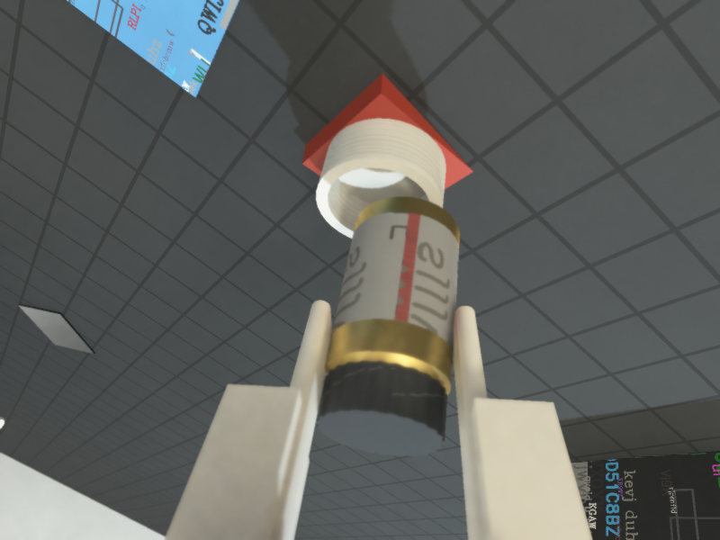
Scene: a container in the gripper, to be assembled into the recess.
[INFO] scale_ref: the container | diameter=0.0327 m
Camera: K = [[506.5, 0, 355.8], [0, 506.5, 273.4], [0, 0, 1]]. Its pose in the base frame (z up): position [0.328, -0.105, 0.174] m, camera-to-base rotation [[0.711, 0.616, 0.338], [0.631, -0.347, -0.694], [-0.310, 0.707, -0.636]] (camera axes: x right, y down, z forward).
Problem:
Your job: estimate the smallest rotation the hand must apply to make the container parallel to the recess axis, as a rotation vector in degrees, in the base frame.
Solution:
[1, 1, 0]

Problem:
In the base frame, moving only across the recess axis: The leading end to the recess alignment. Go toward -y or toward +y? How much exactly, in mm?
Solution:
8 mm -y

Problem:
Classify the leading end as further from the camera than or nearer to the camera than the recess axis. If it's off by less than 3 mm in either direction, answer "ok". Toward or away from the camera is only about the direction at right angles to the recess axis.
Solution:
ok

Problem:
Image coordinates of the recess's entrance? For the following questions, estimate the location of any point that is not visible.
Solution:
(378, 206)

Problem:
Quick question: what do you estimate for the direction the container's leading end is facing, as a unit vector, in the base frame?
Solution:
[-0.19, -0.02, -0.98]

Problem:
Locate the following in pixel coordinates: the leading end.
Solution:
(407, 228)

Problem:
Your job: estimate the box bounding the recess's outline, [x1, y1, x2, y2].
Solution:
[327, 168, 430, 239]

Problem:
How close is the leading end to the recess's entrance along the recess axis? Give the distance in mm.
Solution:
9 mm

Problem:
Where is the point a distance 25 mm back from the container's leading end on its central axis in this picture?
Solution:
(398, 294)

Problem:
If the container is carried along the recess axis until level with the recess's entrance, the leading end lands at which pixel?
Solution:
(410, 207)

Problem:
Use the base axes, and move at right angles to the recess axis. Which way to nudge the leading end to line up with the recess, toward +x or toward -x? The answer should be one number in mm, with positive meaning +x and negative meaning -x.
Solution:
-7
